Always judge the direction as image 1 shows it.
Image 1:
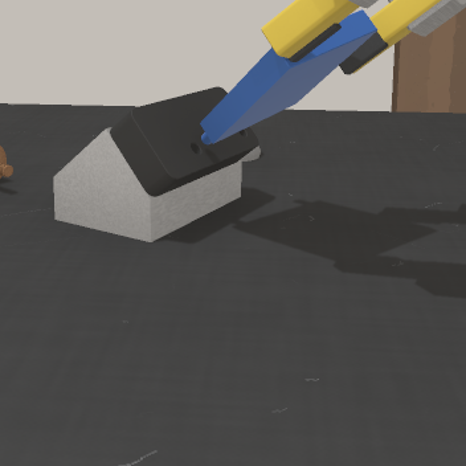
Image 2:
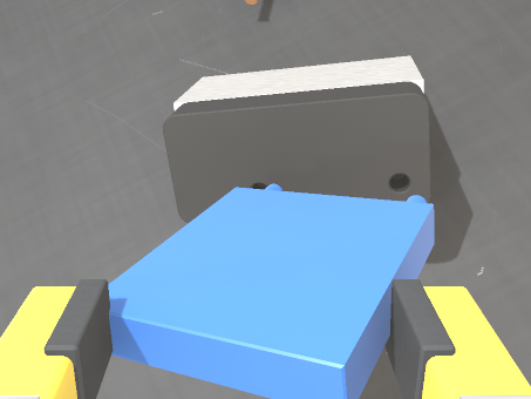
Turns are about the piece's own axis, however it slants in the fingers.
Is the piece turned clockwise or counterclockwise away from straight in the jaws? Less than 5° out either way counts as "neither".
Counterclockwise
